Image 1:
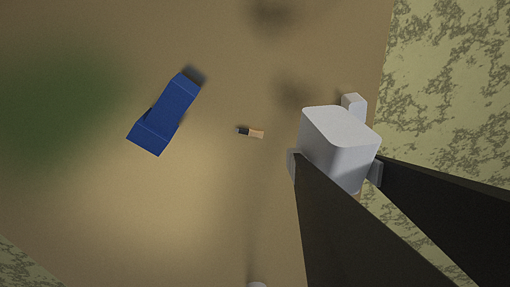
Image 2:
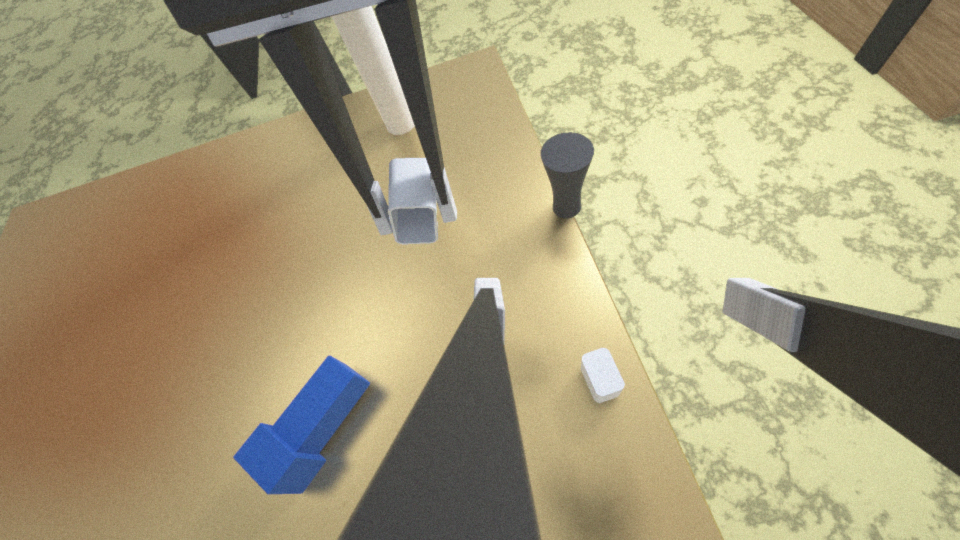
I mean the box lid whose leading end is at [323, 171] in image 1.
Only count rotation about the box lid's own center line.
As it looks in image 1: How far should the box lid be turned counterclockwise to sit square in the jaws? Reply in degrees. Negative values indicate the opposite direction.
-14
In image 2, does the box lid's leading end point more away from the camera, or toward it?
Toward
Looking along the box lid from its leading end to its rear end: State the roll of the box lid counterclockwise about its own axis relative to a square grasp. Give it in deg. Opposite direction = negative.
-14
